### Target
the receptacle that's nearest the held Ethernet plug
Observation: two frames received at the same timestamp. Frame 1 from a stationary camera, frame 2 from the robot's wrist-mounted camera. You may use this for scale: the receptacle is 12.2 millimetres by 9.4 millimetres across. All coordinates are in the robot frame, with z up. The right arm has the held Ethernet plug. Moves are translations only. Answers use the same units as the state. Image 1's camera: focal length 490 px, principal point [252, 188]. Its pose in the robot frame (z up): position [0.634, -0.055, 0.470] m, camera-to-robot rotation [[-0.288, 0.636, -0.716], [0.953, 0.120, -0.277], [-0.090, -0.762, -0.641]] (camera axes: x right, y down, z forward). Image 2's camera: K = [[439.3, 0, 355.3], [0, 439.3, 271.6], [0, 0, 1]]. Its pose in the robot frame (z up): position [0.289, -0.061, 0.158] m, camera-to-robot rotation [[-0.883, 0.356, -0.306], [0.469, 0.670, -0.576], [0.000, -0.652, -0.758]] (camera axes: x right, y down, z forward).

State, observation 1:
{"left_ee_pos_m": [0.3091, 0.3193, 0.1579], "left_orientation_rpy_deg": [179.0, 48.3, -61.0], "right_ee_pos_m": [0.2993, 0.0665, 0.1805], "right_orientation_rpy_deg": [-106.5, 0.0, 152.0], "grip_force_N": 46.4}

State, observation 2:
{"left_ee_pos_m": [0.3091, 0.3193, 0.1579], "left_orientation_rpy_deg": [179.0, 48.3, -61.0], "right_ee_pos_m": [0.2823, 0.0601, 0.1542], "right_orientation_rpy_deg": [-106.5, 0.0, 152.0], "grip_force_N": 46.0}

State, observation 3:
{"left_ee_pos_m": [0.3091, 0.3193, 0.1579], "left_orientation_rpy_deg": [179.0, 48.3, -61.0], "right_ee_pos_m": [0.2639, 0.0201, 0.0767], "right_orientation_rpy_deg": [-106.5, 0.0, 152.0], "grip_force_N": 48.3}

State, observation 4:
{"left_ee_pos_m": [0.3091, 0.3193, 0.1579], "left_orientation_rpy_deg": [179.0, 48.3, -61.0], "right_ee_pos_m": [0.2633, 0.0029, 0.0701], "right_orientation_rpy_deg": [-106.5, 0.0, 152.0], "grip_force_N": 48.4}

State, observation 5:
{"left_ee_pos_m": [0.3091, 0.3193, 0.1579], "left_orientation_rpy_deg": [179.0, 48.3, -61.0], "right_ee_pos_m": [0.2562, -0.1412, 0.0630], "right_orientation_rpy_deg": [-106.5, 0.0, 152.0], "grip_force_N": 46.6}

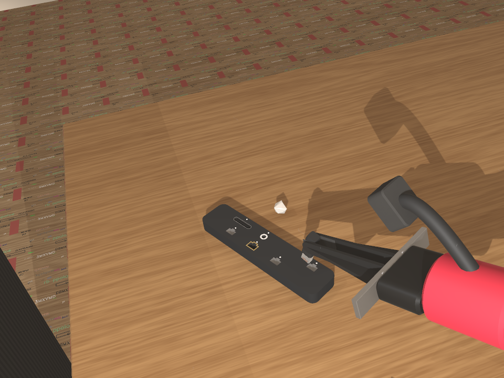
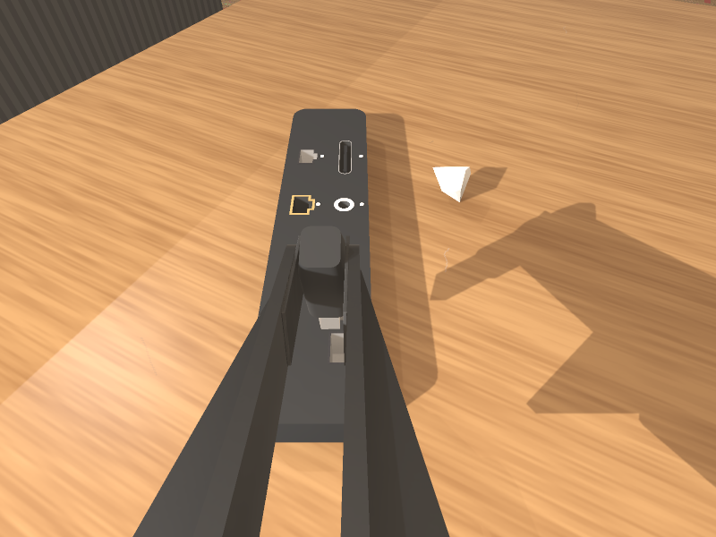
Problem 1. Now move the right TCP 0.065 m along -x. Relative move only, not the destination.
[-0.0650, 0.0000, 0.0000]
